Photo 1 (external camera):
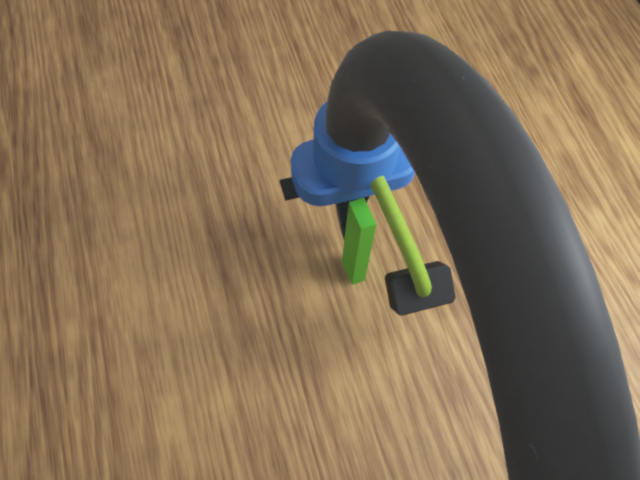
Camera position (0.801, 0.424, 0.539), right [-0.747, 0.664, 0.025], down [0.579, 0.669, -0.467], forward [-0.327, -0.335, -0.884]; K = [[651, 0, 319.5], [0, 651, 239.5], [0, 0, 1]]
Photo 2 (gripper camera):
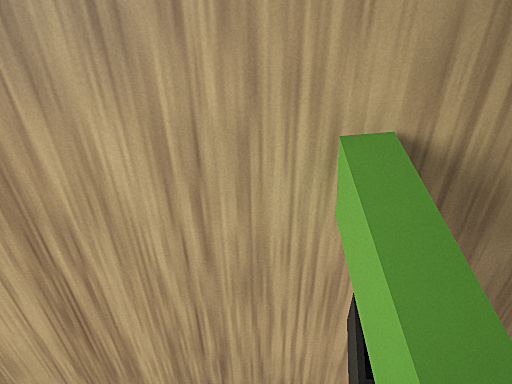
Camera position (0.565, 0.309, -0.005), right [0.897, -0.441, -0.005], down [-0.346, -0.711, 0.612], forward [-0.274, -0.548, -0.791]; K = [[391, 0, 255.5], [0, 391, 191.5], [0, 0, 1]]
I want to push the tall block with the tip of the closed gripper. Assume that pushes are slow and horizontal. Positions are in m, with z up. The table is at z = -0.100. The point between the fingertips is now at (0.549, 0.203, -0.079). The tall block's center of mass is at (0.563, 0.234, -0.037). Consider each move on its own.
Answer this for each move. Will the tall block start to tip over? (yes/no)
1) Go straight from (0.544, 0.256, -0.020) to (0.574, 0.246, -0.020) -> yes
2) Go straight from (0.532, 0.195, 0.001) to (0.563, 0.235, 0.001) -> yes
